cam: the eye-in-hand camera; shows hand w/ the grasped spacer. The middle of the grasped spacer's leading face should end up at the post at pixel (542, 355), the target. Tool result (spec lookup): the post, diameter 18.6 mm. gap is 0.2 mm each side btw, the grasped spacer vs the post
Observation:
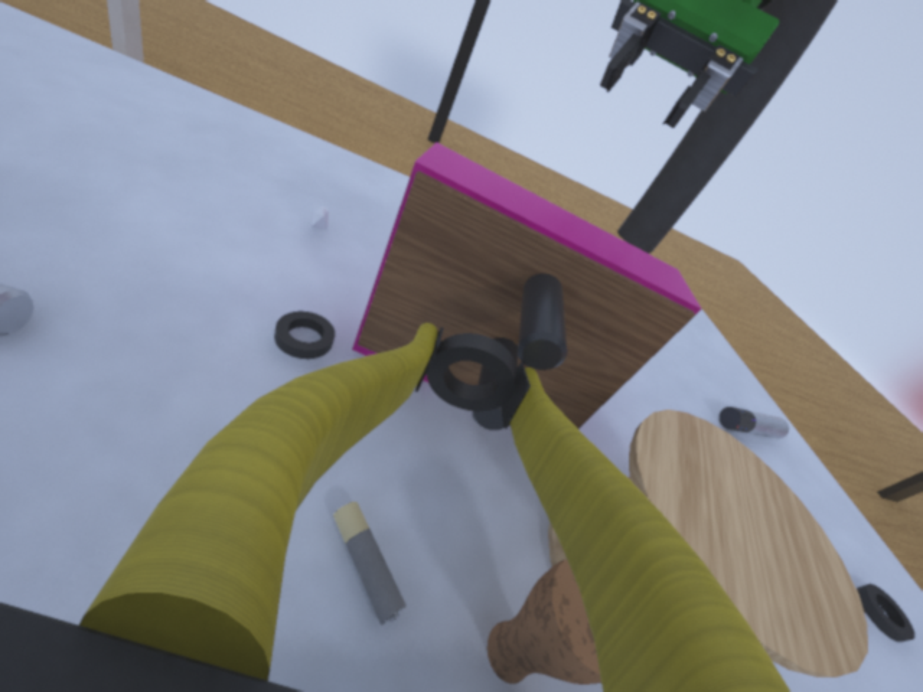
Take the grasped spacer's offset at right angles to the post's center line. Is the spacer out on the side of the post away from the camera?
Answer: Yes
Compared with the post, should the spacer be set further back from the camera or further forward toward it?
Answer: Further forward
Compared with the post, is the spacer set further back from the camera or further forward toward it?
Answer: Further back
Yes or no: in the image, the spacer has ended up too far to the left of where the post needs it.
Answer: Yes
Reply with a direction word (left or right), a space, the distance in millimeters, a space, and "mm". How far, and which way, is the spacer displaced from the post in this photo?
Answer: left 24.5 mm
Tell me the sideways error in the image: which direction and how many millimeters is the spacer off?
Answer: Left, 24.5 mm
